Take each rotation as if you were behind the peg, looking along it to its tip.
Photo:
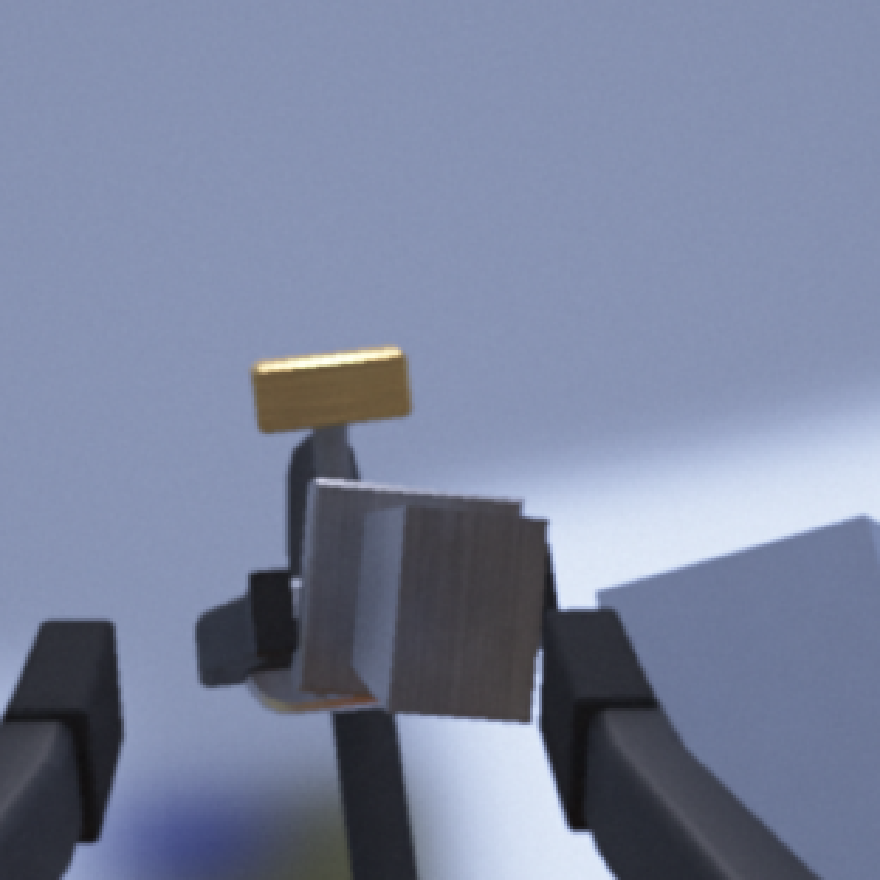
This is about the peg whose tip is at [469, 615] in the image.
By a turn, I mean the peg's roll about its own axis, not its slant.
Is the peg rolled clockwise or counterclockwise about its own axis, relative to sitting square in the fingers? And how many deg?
counterclockwise, 11.1 deg
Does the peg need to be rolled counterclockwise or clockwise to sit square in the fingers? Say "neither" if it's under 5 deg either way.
clockwise
